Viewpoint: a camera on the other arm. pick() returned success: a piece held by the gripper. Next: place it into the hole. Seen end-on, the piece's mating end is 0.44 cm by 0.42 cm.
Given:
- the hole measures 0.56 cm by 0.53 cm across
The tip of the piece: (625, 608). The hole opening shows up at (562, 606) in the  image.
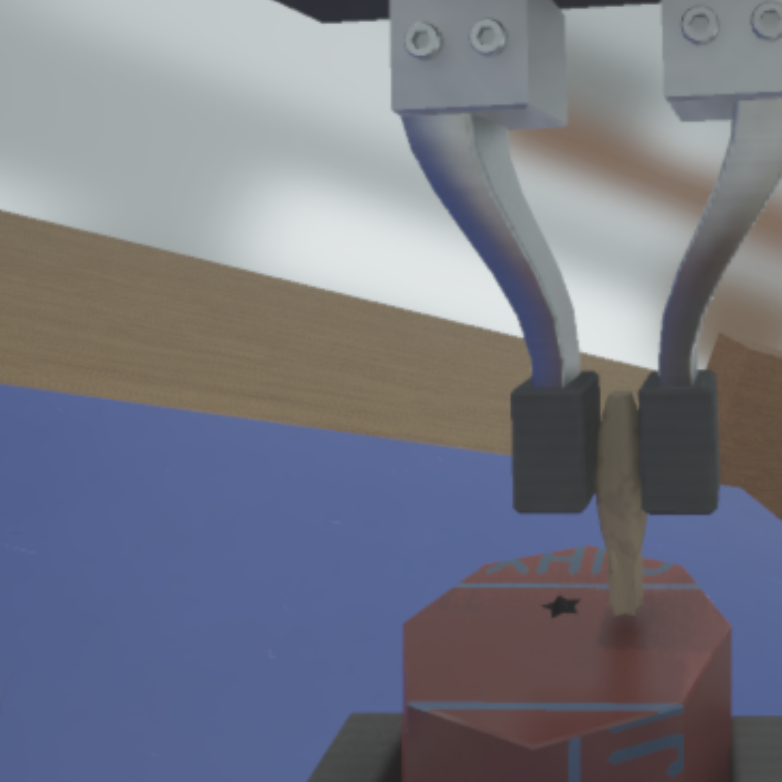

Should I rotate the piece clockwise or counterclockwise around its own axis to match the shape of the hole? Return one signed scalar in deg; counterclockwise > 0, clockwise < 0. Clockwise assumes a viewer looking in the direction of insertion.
17

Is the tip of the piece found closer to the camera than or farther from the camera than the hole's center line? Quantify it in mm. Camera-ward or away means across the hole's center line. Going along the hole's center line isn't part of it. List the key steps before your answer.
Tip at (625, 608), hole at (562, 606)
Gap along the axis ≈ 1.1 mm
Pushed straight in, it lands at (625, 616)
Its miss has a component of 14.5 px closer to the camera
Scale that way ≈ 4.37 px/mm
Offset = 14.5 / 4.37 = 3.3 mm
Final answer: 3.3 mm closer

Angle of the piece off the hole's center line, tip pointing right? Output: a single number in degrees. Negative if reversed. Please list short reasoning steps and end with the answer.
Tip at (625, 608)
20 mm back along its center line: (621, 448)
If it were straight, that would be at (626, 449)
The difference has a component of 4.6 px left
At about 7.79 px/mm, that's 4.6 / 7.79 = 0.6 mm
Its rear end leans asin(0.6 / 20) = 2° that way, so its tip points right
Final answer: 2

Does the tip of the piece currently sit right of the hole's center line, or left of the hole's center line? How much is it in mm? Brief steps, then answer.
Tip at (625, 608), hole at (562, 606)
Gap along the axis ≈ 1.1 mm
Pushed straight in, it lands at (625, 616)
Its miss has a component of 63.8 px right
Scale that way ≈ 7.81 px/mm
Offset = 63.8 / 7.81 = 8.2 mm
Final answer: 8.2 mm right

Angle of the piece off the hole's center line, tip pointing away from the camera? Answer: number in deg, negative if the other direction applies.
-2

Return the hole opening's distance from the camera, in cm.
11.0 cm
